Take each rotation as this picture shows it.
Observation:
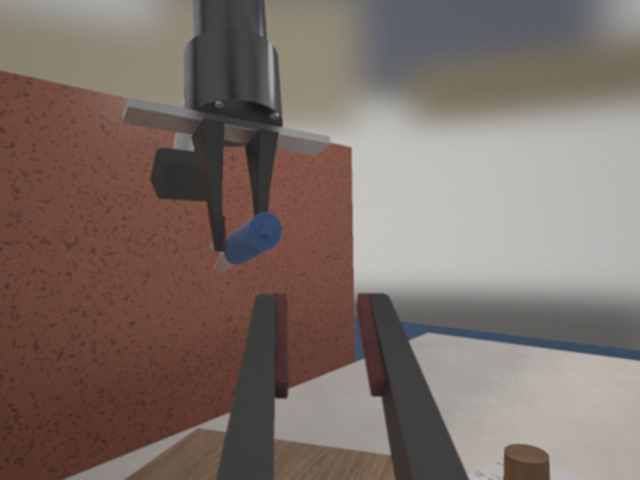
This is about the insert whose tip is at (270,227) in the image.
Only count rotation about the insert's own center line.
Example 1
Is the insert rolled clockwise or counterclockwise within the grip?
clockwise
